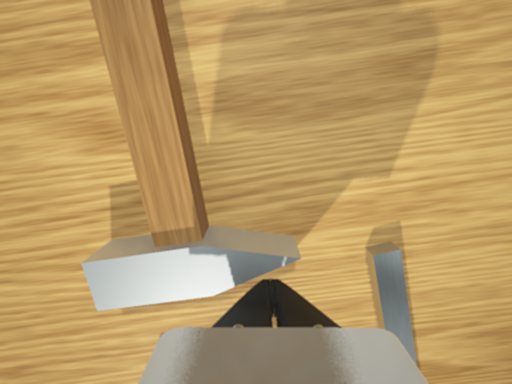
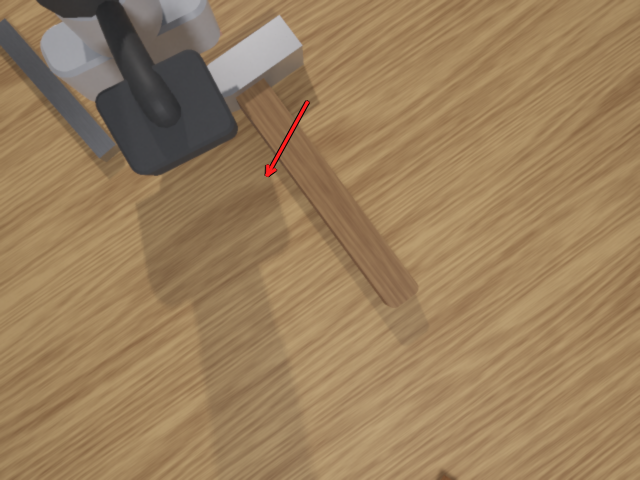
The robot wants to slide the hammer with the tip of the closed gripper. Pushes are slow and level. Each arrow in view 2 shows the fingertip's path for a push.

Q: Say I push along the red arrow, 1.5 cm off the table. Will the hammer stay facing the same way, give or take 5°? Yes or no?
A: No
